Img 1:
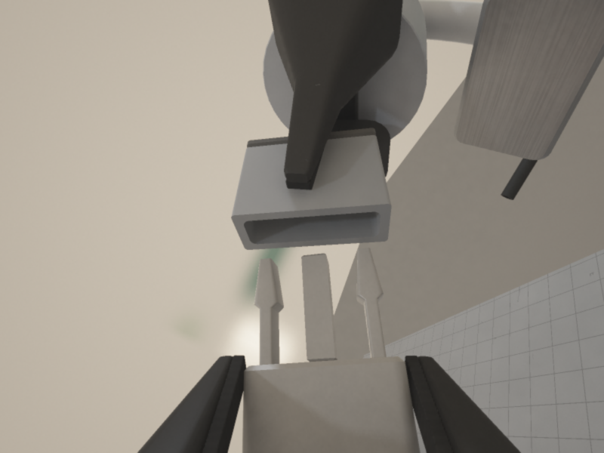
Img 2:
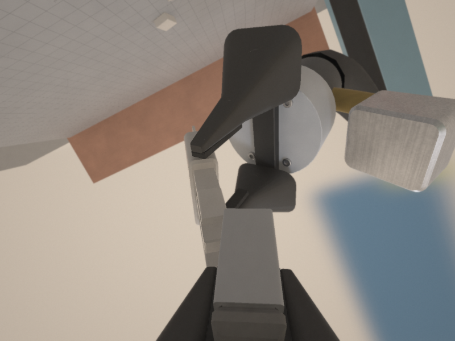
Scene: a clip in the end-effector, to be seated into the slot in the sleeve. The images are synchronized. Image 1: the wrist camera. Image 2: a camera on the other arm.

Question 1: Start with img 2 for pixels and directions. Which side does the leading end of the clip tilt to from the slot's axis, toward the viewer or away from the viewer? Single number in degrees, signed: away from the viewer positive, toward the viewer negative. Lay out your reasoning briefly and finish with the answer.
Leading end at (216, 246)
30 mm back along its center line: (203, 185)
If it were straight, that would be at (224, 186)
The difference has a component of 0.9 px toward the viewer
At about 1.95 px/mm, that's 0.9 / 1.95 = 0.5 mm
Its back end leans asin(0.5 / 30) = 1° that way, so its leading end points away from the viewer
Final answer: +1

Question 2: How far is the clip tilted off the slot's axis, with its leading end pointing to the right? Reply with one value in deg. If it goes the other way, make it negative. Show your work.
Leading end at (216, 246)
30 mm back along its center line: (203, 185)
If it were straight, that would be at (224, 186)
The difference has a component of 20.4 px to the left
At about 2.47 px/mm, that's 20.4 / 2.47 = 8.3 mm
Its back end leans asin(8.3 / 30) = 16° that way, so its leading end points to the right
Final answer: +16

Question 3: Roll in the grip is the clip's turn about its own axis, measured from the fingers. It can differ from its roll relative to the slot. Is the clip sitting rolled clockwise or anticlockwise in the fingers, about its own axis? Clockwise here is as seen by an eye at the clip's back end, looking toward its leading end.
Anticlockwise

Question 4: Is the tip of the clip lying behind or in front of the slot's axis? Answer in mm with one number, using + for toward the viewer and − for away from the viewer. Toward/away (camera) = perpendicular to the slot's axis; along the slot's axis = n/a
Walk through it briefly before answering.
Img 2: leading end at (216, 246), slot at (248, 251)
Img 1: leading end at (315, 258), slot at (311, 229)
Let g be the gap along the axis, d the offset away from img 2's camera, and s the offset to the right in img 2
s ≈ -9.4 mm
In img 2 it looks 1.1 mm out along the axis: 0.79 g - 0.61 d - 0.05 s = 1.1
In img 1 it looks 0.9 mm across the axis (right is positive): -0.98 d - 0.19 s = 0.9
Solving: g = 1.5 mm, d = 0.9 mm
Final answer: -0.9

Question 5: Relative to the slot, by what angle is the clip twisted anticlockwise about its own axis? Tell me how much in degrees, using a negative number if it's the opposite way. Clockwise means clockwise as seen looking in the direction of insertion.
+2
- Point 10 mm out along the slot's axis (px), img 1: (311, 266)
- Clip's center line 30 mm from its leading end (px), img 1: (325, 397)
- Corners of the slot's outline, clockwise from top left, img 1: (242, 221), (380, 211), (378, 236), (251, 244)
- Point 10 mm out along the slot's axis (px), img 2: (248, 226)
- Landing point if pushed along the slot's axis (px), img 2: (216, 250)
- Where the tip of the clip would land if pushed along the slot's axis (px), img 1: (315, 253)

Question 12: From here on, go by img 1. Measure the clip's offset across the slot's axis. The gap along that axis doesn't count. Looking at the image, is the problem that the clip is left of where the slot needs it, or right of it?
It's right of it.

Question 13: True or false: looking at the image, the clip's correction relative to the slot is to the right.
False
